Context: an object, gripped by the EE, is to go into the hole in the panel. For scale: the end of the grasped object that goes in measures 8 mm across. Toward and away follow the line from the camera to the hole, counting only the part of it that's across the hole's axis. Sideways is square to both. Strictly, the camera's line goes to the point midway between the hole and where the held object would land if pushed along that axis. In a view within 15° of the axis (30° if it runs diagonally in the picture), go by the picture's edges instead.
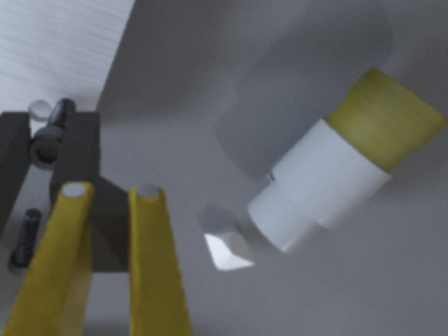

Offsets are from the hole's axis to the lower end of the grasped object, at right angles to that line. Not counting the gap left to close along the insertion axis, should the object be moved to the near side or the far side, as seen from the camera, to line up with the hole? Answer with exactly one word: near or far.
far

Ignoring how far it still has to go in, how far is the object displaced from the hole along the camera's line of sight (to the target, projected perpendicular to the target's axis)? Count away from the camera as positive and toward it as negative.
-6.6 mm

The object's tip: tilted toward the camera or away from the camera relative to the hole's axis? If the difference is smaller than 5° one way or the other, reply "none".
none

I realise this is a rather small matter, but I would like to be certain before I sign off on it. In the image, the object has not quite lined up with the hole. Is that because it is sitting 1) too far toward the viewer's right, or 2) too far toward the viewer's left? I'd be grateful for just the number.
1

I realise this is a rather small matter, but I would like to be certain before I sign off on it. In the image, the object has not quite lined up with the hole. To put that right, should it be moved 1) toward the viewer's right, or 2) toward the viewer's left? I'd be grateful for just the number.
2

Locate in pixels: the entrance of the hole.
(40, 111)

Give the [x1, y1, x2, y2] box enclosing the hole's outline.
[27, 99, 52, 122]

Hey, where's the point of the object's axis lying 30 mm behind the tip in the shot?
(48, 151)

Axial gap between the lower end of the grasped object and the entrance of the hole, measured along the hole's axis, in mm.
2.0 mm

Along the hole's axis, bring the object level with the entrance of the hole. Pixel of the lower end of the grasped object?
(66, 104)

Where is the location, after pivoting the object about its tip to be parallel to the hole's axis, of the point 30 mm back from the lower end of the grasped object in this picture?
(49, 150)

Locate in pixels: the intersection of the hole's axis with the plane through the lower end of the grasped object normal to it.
(39, 113)
